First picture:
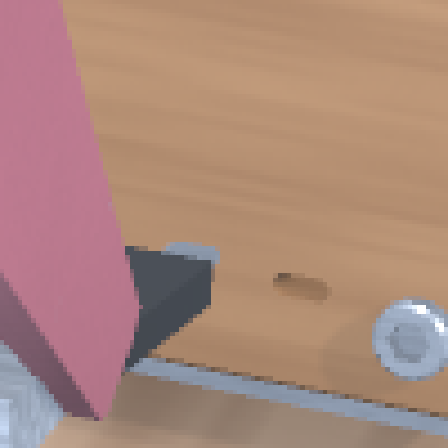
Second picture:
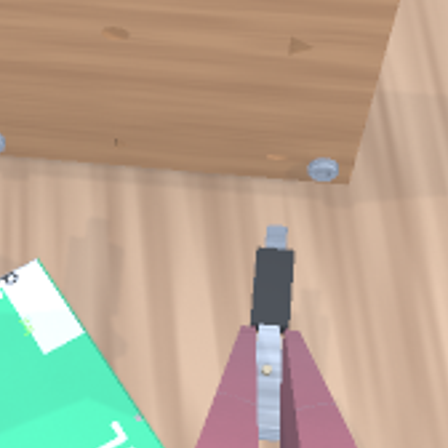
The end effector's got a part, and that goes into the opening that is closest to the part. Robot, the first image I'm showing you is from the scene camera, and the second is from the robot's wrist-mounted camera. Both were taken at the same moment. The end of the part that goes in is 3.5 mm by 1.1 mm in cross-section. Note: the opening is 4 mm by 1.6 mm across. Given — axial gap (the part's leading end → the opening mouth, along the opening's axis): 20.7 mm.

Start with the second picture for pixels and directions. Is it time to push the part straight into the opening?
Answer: Not yet. Shift the part 0.7 mm left and 8.3 mm farther from the camera. Then slide it straight in.
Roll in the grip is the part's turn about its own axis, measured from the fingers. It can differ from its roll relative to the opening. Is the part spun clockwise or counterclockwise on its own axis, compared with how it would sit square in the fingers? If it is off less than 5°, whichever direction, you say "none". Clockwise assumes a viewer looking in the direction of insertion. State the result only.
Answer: none
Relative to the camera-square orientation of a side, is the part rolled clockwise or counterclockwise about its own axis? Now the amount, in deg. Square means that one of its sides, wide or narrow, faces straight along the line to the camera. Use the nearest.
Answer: Unclear from this view: probably between 39° clockwise and 15° counterclockwise. A closer look or another angle would help.
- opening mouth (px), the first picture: (300, 287)
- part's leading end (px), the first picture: (196, 251)
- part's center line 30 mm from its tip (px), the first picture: (11, 395)
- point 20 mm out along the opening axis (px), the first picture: (188, 369)
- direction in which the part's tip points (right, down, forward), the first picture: [0.50, -0.29, 0.82]
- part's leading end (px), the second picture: (277, 227)
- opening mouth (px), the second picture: (278, 157)
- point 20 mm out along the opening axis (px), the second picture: (271, 249)
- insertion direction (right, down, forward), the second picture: [0.14, -0.89, 0.44]
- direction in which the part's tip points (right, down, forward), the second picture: [0.14, -0.90, 0.41]
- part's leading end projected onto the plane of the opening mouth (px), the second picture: (284, 129)
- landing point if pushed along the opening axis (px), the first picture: (312, 169)
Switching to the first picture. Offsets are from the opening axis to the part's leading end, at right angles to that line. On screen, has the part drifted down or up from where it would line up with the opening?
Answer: Up
